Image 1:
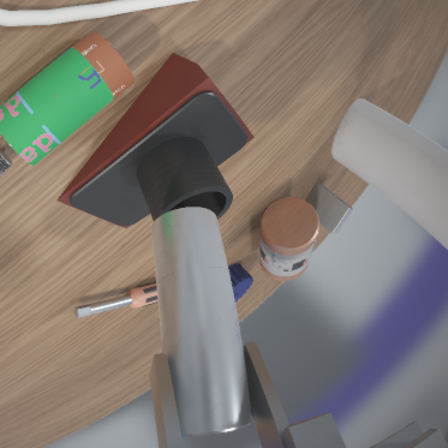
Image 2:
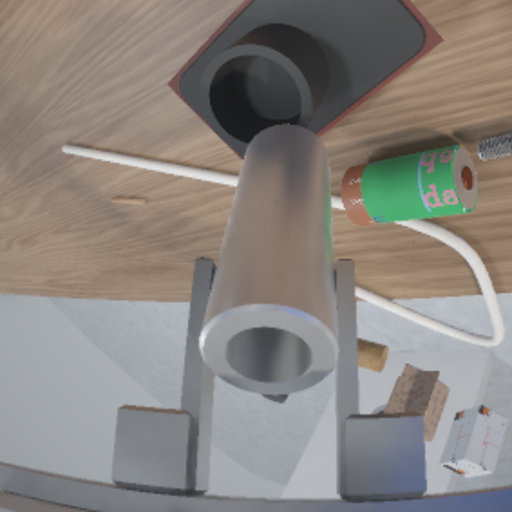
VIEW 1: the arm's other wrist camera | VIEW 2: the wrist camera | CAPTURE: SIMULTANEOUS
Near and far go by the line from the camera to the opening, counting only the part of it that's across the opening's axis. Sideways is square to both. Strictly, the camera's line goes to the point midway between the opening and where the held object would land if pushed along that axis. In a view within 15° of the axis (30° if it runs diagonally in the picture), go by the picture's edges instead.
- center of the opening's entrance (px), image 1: (195, 213)
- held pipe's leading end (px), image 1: (184, 226)
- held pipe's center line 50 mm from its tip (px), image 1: (203, 356)
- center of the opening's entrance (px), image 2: (254, 101)
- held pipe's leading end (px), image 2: (286, 163)
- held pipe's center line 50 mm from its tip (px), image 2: (276, 270)
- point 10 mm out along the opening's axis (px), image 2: (243, 113)
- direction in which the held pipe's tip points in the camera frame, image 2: [0.00, -0.51, 0.86]
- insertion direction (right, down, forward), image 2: [0.21, -0.50, 0.84]
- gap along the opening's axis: 12 mm
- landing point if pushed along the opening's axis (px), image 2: (296, 145)
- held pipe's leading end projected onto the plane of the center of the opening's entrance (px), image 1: (173, 200)
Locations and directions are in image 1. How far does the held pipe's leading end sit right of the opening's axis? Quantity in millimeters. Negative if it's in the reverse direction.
-6
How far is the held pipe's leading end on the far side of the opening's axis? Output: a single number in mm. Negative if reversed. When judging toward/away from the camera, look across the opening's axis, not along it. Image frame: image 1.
-19
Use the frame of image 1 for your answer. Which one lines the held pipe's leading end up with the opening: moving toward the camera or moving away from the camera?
away
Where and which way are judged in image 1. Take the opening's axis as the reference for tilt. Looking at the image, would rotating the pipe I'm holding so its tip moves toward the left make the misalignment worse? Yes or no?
No
